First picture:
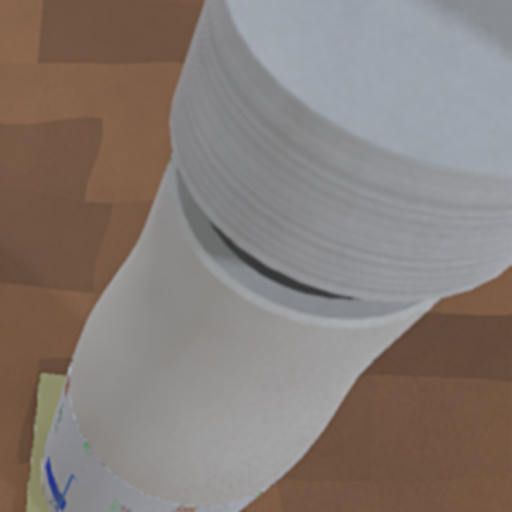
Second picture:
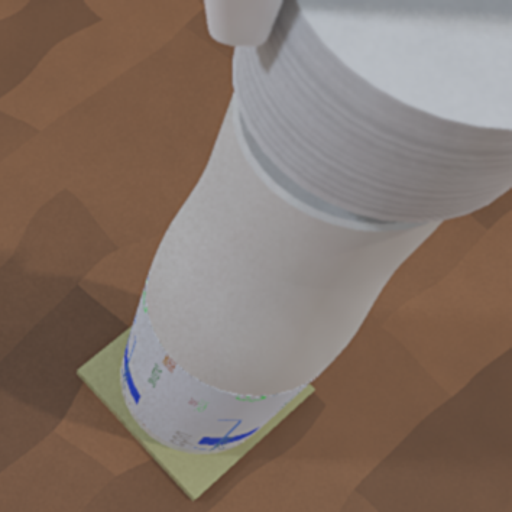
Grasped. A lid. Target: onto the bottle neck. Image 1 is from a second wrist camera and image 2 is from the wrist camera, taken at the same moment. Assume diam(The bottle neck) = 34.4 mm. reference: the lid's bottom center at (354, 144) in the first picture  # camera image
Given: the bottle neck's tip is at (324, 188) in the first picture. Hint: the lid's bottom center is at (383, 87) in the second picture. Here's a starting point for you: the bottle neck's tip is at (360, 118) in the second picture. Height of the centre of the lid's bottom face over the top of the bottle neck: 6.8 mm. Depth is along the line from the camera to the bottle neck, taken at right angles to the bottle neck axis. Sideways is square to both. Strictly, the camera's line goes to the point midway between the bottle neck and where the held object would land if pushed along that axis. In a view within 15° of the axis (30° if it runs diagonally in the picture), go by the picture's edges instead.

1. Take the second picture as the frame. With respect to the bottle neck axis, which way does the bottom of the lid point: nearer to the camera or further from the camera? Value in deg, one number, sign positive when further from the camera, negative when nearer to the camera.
+1
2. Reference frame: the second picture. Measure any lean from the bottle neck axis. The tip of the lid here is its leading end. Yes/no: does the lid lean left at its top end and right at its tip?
no
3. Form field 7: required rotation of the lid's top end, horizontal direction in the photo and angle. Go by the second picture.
Left, 3°
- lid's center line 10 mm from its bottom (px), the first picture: (402, 69)
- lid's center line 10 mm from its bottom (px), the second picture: (427, 28)
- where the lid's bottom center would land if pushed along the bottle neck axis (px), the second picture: (361, 122)
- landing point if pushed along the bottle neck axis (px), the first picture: (328, 184)
